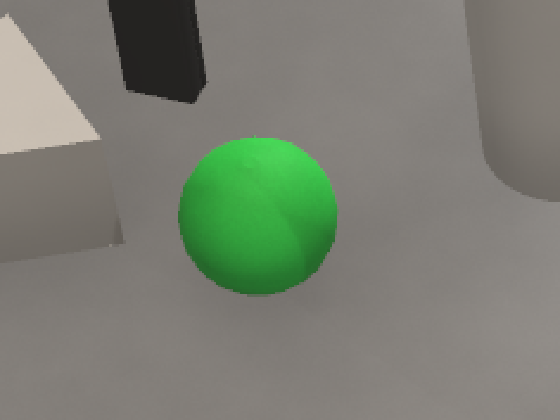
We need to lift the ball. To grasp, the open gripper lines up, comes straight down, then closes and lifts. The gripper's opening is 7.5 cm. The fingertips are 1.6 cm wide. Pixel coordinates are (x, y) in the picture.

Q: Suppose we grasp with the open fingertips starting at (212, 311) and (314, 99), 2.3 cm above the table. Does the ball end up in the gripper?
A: Yes.
